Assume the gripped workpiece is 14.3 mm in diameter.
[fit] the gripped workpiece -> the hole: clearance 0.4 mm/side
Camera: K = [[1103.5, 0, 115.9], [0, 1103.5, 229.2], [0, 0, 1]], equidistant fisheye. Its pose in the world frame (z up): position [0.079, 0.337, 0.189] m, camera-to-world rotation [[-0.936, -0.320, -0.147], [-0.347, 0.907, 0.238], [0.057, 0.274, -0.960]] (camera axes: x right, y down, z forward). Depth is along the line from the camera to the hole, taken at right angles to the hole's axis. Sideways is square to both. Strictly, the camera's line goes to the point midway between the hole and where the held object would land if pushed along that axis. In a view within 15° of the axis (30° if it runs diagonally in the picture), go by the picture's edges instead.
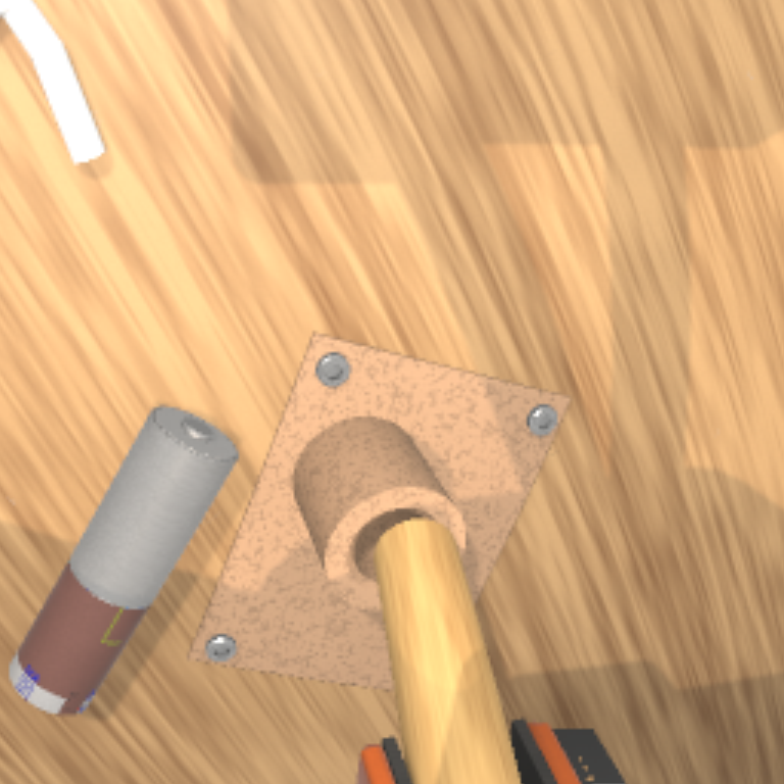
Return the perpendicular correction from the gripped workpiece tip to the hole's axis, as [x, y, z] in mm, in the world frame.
[-0.6, 4.0, 0.0]

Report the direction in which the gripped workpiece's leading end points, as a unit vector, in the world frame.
[-0.15, -0.08, -0.99]
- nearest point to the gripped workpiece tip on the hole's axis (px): x=408, y=574
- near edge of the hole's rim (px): x=380, y=521

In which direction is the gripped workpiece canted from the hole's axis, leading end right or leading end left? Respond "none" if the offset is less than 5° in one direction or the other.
right

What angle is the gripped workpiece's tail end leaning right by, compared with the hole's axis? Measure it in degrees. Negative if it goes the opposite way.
-9
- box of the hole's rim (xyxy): [355, 515, 436, 586]
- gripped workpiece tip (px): x=415, y=554
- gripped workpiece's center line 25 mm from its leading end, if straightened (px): x=462, y=641
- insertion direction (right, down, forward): [-0.06, -0.27, 0.96]

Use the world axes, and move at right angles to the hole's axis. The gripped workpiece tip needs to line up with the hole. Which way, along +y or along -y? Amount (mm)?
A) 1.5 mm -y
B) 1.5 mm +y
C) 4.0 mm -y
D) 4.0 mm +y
D

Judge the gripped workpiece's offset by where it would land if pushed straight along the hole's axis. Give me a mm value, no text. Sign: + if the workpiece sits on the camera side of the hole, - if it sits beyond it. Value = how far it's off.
3.0
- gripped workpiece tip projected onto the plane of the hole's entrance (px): x=403, y=532
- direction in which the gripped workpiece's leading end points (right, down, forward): [0.11, -0.30, 0.95]
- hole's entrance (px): x=396, y=551
